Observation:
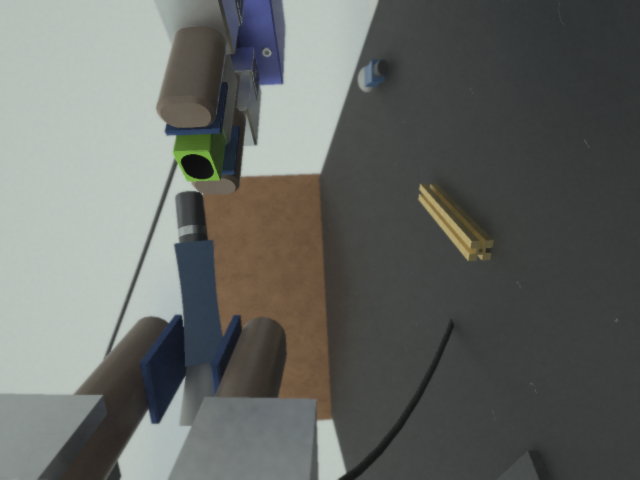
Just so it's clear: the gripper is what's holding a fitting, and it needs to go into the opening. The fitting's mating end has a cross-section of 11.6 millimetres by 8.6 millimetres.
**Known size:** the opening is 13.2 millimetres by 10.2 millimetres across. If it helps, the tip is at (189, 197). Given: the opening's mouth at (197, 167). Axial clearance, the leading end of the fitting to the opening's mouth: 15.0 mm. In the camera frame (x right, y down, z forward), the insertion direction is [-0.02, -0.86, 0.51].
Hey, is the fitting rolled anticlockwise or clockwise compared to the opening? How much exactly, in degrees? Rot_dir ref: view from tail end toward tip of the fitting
Clockwise, 16°
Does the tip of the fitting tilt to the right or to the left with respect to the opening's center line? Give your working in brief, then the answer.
Tip at (189, 197)
50 mm back along its center line: (205, 358)
If it were straight, that would be at (161, 353)
The difference has a component of 45.8 px to the right
At about 3.79 px/mm, that's 45.8 / 3.79 = 12.1 mm
Its tail end leans asin(12.1 / 50) = 14° that way, so its tip points to the left
=> Left
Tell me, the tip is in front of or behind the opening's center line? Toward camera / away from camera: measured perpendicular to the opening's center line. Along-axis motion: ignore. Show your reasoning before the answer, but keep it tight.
Tip at (189, 197), opening at (197, 167)
Gap along the axis ≈ 15.0 mm
Pushed straight in, it lands at (195, 161)
Its miss has a component of 5.2 px toward the viewer
Scale that way ≈ 1.89 px/mm
Offset = 5.2 / 1.89 = 2.8 mm
=> In front
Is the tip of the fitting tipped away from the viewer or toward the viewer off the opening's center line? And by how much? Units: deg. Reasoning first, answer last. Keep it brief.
If it were straight, the fitting would be seen about 55° from end-on
It's seen about 69° from end-on
Its tail end leans 69 - 55 = 14° away from the viewer, so its tip points toward the viewer
=> Toward, 14°
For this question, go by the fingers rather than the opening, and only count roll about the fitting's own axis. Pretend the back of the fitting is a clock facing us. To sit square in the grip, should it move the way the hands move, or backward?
It should move backward, 18°.
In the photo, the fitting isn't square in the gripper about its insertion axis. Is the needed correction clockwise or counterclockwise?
Counterclockwise
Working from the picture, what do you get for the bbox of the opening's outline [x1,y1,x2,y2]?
[180, 154, 213, 179]
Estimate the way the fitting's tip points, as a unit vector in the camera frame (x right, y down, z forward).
[-0.17, -0.96, 0.24]
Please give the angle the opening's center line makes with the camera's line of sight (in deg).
51°
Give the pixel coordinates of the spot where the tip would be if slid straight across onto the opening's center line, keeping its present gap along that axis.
(191, 202)
